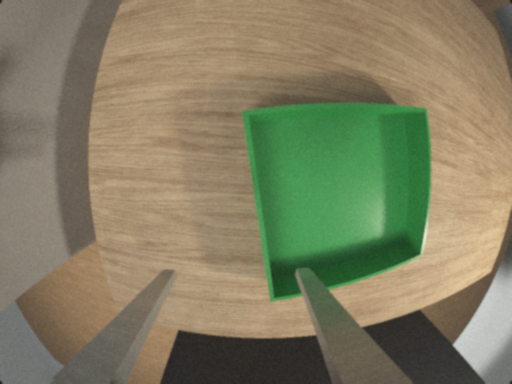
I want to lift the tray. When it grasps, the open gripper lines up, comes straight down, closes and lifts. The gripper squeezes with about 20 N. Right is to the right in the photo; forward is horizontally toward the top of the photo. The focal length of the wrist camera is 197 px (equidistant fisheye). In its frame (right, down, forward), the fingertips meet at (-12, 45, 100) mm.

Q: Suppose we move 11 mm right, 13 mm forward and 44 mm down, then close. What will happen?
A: The fingers miss it, and close on air.

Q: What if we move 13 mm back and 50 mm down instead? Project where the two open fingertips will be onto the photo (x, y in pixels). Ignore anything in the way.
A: (198, 252) and (281, 250)

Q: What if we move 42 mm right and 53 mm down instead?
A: (249, 237) and (330, 232)
